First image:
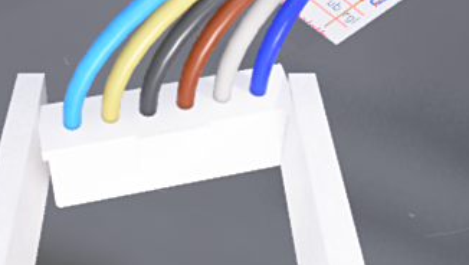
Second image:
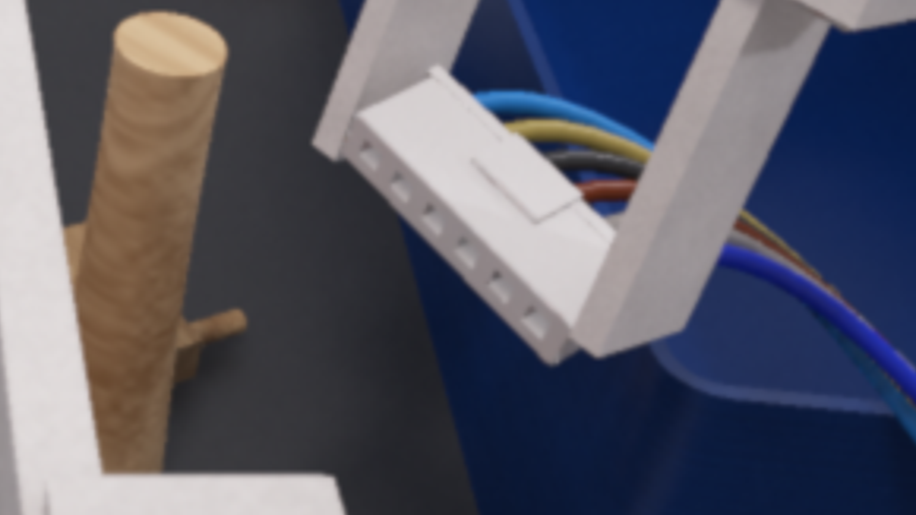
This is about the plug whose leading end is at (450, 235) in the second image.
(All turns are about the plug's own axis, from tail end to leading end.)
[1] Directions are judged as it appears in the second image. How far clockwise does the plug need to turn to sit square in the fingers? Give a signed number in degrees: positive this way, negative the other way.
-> -13

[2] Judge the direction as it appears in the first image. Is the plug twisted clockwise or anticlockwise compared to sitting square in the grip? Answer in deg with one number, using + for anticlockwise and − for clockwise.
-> 13
